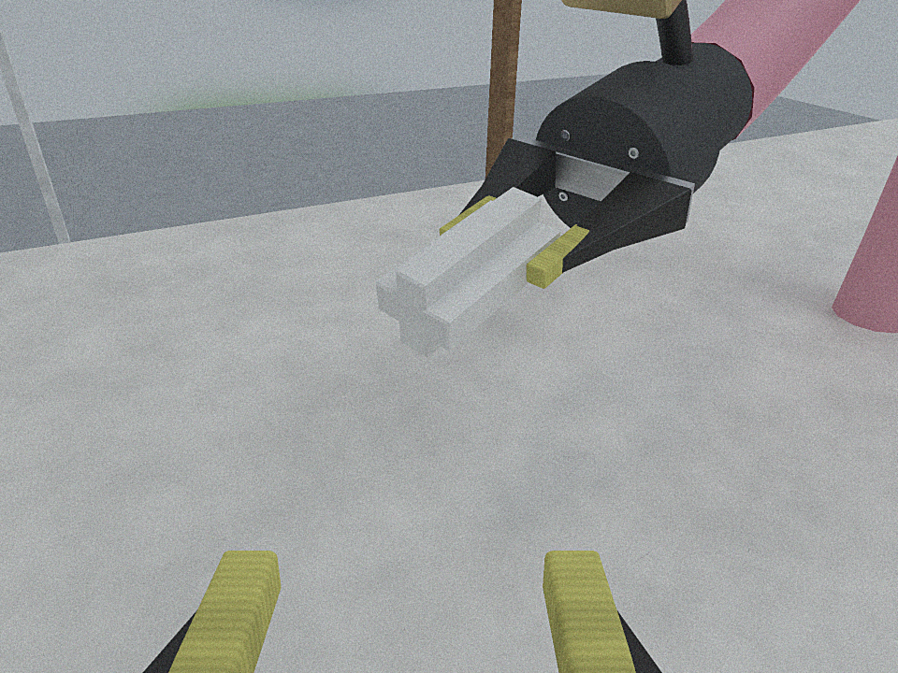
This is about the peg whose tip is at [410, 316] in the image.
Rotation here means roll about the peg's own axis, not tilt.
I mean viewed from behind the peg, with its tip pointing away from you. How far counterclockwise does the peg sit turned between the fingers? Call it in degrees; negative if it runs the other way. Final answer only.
6
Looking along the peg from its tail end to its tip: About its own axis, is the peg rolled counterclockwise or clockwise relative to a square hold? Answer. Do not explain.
counterclockwise
